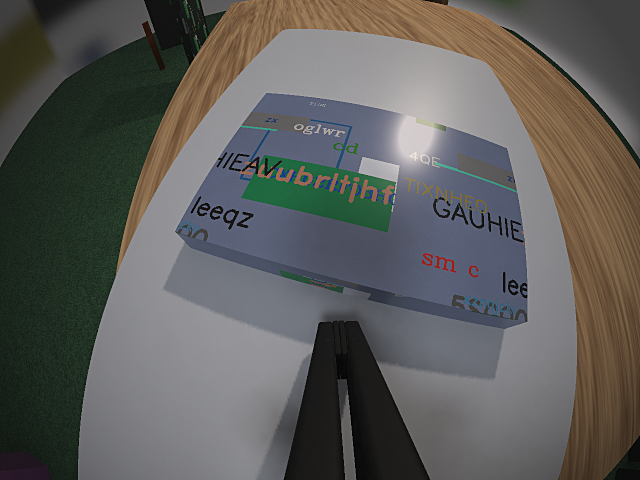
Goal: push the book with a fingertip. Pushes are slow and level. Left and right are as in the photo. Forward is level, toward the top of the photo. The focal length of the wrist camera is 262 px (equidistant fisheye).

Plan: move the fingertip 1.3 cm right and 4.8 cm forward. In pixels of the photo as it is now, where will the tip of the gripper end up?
[360, 239]

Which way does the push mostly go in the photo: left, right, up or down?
up

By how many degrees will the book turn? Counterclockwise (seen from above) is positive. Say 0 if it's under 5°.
0
